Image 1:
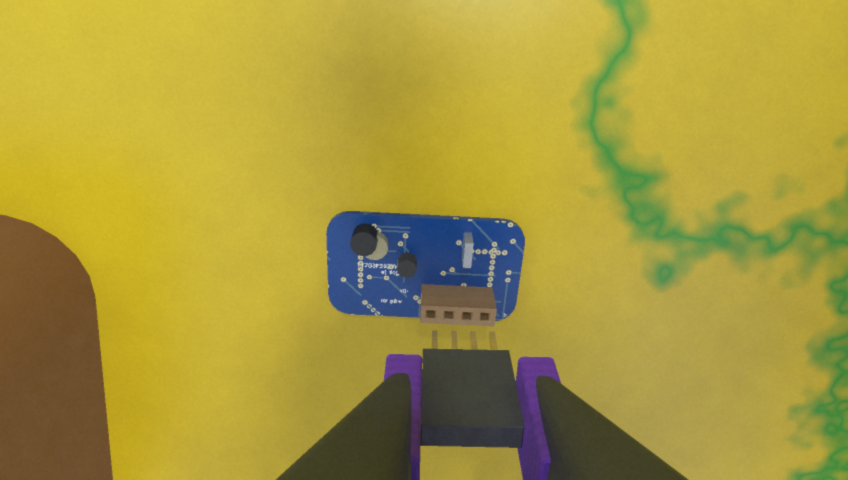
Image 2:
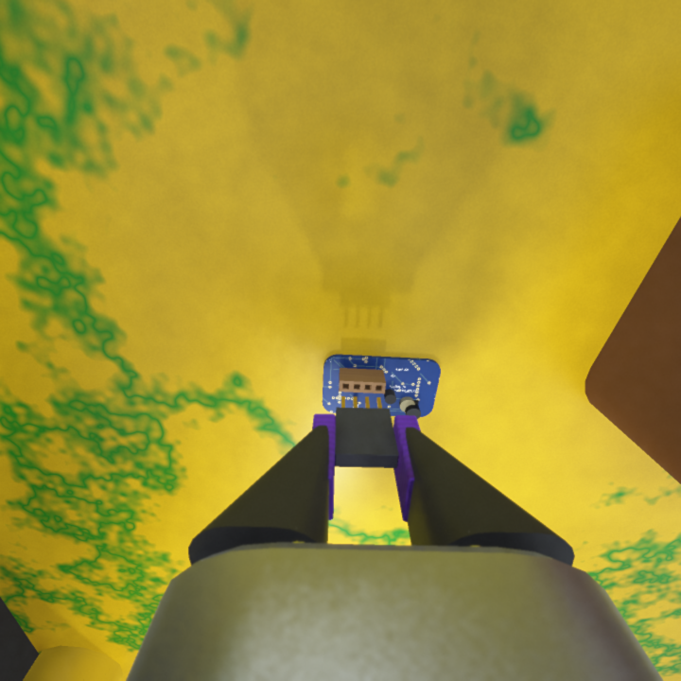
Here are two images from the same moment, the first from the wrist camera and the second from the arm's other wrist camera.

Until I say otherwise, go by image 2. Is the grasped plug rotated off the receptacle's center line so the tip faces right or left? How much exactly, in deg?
0°

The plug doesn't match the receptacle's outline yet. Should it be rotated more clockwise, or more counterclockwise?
It should be rotated more clockwise.

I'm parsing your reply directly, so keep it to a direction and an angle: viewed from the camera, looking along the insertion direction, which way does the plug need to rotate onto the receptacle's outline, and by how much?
clockwise 2°

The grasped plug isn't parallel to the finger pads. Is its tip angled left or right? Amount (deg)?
0°

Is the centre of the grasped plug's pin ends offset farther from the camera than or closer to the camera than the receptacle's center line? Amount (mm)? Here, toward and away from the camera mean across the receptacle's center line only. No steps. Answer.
0.0 mm

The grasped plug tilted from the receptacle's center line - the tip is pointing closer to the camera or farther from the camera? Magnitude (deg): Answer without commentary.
0°
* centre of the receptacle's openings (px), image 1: (458, 316)
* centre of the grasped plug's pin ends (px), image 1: (463, 333)
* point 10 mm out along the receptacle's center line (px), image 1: (459, 337)
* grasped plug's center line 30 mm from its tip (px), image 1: (470, 414)
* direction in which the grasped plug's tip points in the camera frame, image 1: [0.01, -0.44, 0.90]
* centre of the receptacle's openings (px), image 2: (362, 387)
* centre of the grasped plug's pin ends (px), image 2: (360, 398)
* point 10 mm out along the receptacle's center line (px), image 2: (363, 400)
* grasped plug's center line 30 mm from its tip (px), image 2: (365, 447)
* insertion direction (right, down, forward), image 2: [0.01, -0.44, 0.90]
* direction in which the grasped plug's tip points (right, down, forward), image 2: [0.01, -0.44, 0.90]
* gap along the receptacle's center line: 8.3 mm
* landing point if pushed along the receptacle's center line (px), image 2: (360, 387)
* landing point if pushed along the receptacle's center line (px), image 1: (461, 315)

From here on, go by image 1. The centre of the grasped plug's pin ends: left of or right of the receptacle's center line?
right

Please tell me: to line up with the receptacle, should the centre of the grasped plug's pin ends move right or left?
left
